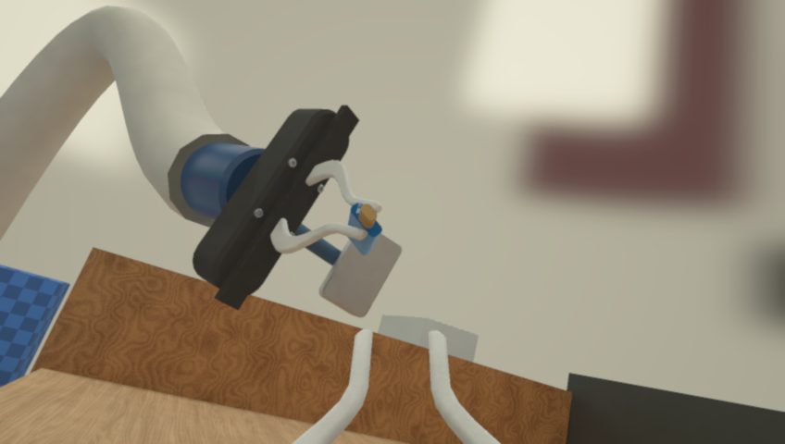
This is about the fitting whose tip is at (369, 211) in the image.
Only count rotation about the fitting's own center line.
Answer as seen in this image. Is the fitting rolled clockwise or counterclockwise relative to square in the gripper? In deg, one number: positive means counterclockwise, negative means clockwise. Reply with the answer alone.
-22

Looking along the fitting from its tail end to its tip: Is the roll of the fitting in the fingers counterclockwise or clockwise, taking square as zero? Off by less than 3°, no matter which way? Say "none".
counterclockwise

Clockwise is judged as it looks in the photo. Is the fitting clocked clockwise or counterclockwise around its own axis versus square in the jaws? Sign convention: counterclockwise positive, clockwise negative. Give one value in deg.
-22
